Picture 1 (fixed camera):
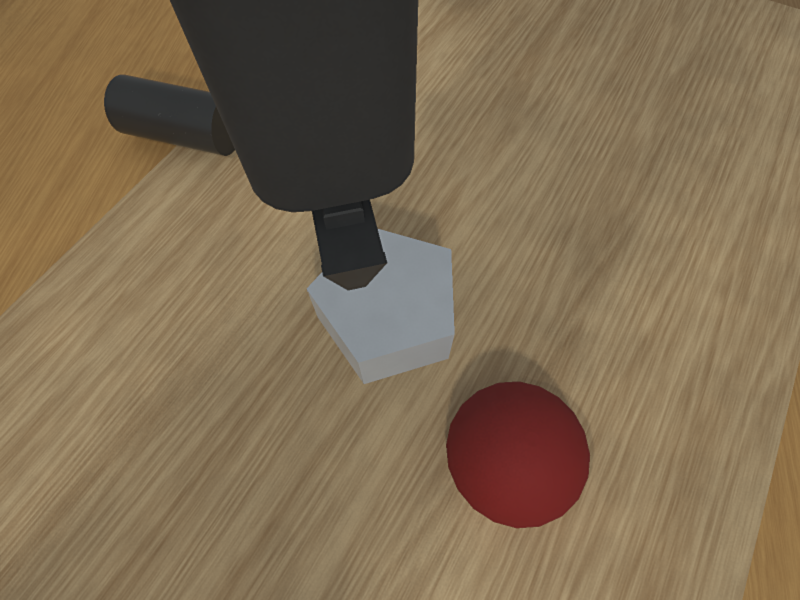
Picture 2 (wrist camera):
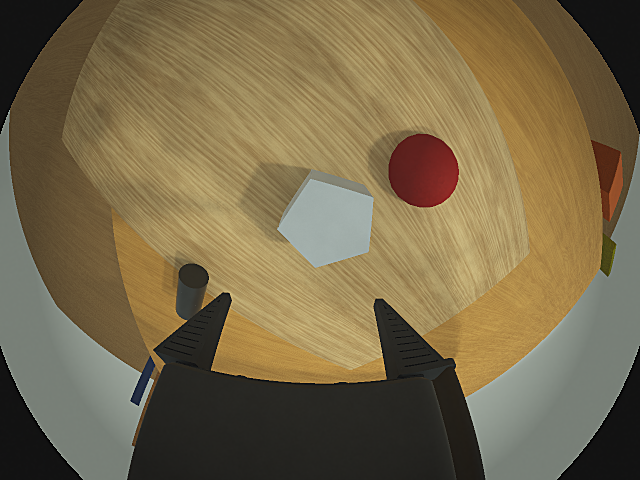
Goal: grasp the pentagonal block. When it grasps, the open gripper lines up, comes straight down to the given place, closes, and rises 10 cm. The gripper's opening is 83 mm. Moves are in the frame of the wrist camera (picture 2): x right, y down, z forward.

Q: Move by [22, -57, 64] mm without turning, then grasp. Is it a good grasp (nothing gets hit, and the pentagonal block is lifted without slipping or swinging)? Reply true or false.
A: false

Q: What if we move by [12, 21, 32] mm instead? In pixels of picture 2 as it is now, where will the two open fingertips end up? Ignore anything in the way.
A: [265, 314] and [377, 316]

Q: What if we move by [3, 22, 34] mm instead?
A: [254, 313] and [365, 316]
